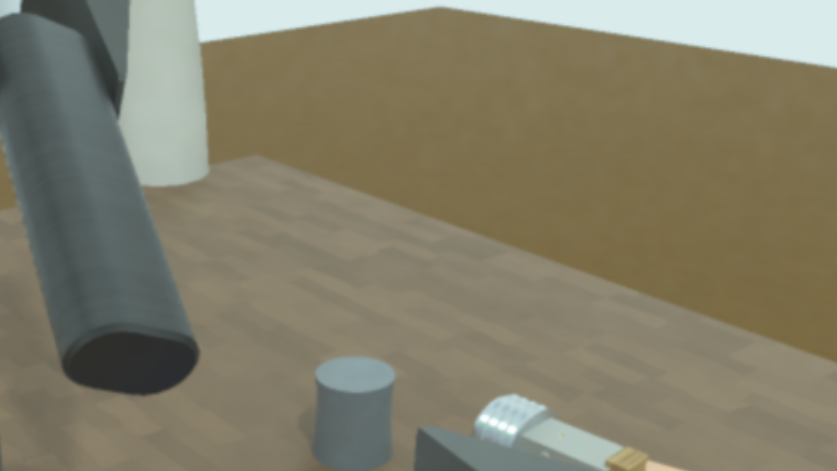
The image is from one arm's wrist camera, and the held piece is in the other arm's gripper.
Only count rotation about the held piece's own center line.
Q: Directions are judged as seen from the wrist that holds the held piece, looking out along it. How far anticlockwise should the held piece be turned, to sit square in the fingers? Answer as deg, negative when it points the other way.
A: -17

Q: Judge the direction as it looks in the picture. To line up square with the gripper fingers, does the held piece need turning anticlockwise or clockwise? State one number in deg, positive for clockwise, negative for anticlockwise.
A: -17
